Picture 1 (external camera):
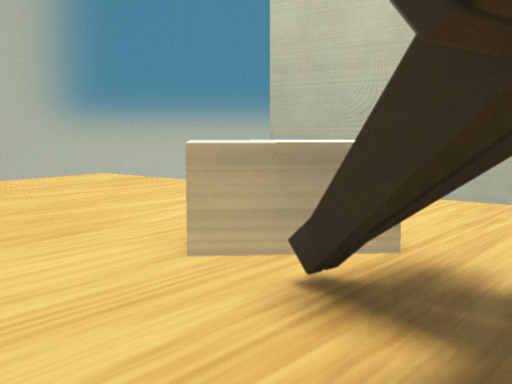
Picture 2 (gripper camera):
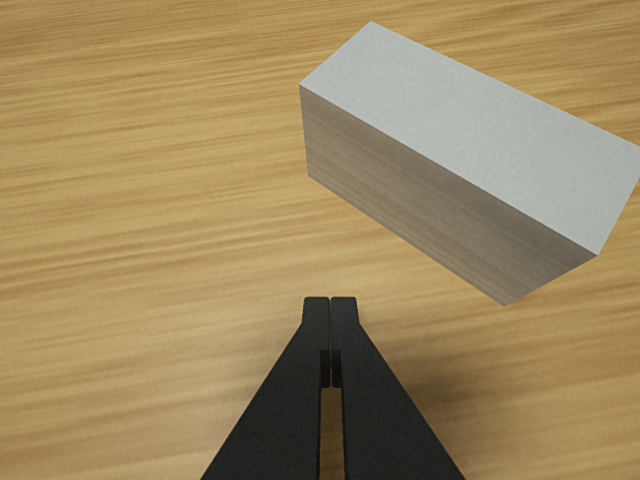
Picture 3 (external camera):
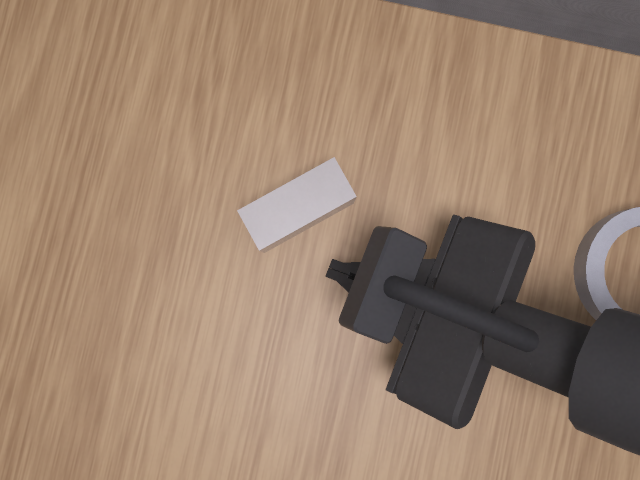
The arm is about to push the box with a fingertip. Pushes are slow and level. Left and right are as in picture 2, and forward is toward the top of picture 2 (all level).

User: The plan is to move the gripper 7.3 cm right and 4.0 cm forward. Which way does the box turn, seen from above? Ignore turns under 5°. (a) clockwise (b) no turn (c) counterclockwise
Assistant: c

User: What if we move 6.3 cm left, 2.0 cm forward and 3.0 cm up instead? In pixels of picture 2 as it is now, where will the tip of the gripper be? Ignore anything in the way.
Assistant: [77, 211]

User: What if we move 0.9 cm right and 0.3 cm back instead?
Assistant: [361, 322]
